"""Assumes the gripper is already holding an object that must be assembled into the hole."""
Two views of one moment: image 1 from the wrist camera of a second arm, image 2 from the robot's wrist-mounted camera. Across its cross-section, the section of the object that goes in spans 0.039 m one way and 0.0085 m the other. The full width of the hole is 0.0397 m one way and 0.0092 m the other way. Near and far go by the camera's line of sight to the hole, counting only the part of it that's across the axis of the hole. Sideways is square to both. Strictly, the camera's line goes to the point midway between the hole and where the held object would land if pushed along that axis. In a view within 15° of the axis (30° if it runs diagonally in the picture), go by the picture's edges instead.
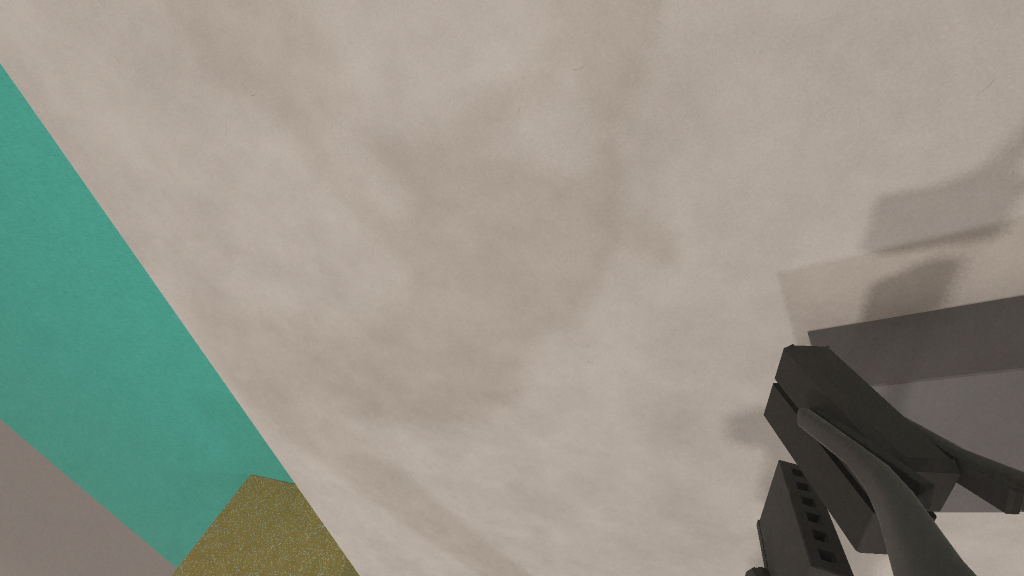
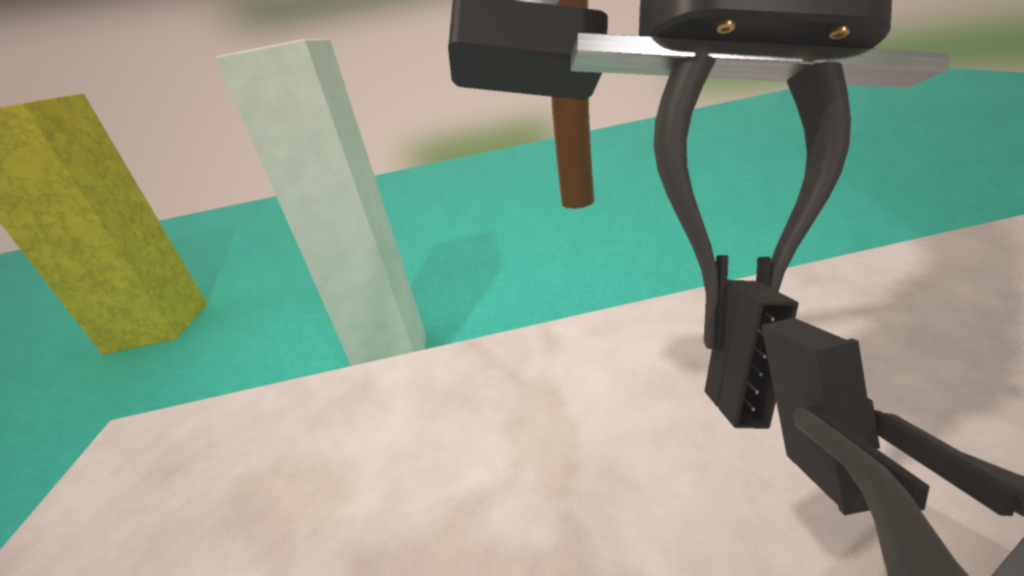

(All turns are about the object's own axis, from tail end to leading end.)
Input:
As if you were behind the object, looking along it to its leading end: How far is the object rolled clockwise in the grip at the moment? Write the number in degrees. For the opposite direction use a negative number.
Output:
-18
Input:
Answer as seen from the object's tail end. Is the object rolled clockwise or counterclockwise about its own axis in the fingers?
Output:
counterclockwise
